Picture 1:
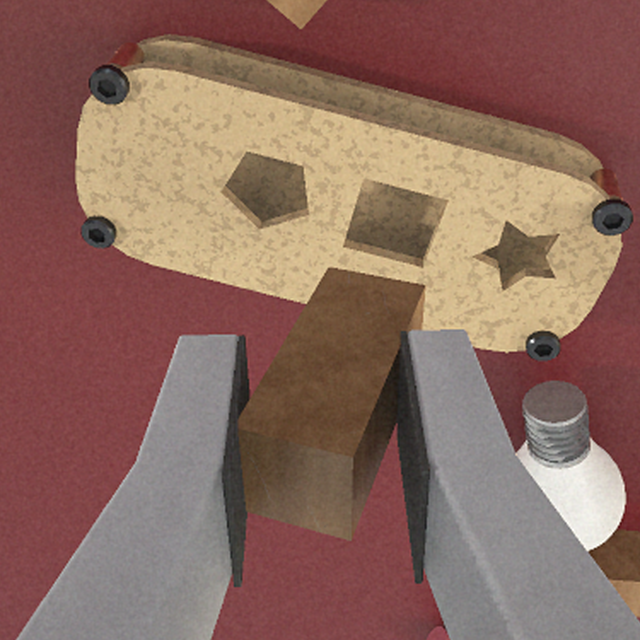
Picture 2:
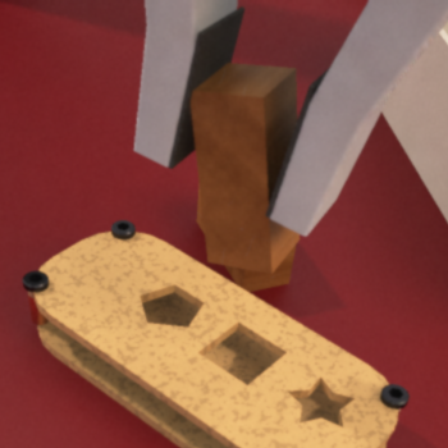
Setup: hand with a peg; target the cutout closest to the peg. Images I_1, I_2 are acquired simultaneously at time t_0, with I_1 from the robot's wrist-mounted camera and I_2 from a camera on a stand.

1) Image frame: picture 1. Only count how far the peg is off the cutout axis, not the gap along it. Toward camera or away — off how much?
2.0 mm toward the camera.
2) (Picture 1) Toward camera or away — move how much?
2.0 mm away from the camera.
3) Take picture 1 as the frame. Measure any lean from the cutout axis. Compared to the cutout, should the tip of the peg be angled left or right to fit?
Left.
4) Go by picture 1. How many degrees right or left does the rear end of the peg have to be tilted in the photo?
11.9° right.
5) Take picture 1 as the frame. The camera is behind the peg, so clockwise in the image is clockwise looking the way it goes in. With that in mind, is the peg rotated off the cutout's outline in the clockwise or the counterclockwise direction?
It's rotated off in the counterclockwise direction.
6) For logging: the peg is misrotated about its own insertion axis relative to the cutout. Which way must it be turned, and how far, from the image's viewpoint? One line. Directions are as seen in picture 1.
clockwise 13.6 degrees
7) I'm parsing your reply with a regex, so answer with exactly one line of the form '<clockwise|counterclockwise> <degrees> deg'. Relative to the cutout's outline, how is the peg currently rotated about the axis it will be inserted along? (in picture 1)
counterclockwise 13.6 deg
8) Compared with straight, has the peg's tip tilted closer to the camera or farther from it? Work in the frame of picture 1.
Farther from the camera.
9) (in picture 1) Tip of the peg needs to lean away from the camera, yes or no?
No
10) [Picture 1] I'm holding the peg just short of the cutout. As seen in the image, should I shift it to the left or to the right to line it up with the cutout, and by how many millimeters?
To the right, 1.5 mm
